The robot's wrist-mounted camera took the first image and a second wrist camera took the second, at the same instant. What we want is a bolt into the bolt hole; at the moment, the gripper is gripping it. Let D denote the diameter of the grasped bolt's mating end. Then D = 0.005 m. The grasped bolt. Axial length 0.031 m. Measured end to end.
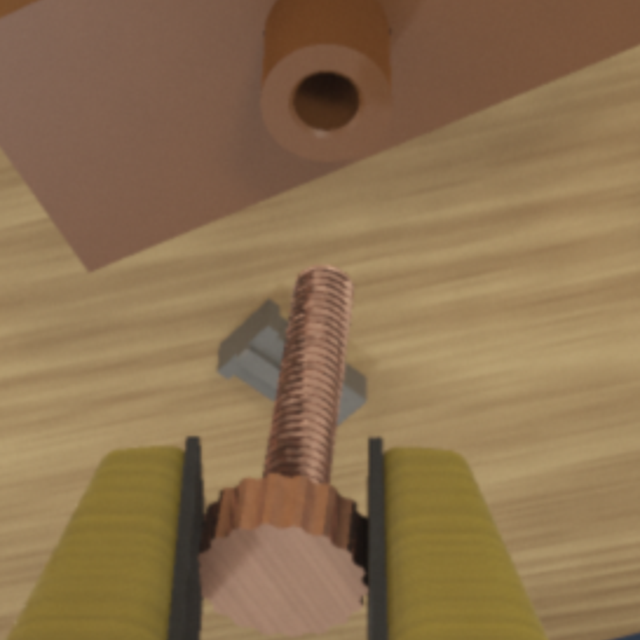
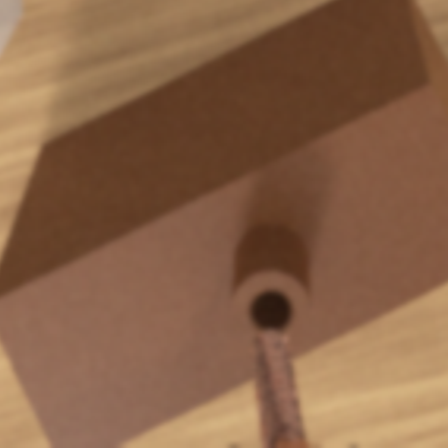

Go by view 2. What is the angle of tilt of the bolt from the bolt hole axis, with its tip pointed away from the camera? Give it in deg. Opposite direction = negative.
4.5
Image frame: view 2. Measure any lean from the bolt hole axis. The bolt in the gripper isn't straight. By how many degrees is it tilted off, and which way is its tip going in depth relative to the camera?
4.5°, tip away from the camera
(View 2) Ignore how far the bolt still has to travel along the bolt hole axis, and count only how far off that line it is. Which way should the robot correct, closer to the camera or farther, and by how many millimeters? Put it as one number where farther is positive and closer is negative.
+6.3 mm
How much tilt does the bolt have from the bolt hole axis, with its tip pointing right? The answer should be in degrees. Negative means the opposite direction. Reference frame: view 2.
-5.1
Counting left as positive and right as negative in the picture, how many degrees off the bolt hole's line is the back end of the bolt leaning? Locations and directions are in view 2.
-5.1°
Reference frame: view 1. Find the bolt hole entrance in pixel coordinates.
[326, 104]
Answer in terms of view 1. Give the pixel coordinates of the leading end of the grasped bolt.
[324, 286]
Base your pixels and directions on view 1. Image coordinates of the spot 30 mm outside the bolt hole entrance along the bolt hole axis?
[323, 322]
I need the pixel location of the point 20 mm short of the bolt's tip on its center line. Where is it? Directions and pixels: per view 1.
[297, 467]
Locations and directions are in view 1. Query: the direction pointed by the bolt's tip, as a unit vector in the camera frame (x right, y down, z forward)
[0.09, -0.76, 0.65]
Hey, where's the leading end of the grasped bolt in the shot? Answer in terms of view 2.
[270, 350]
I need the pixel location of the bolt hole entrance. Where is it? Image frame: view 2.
[271, 312]
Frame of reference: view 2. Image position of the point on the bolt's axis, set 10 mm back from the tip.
[277, 400]
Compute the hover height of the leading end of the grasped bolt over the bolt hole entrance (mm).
17.1
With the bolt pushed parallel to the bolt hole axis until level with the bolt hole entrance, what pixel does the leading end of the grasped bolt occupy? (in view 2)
[271, 266]
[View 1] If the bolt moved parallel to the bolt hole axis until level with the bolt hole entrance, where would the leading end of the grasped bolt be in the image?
[325, 168]
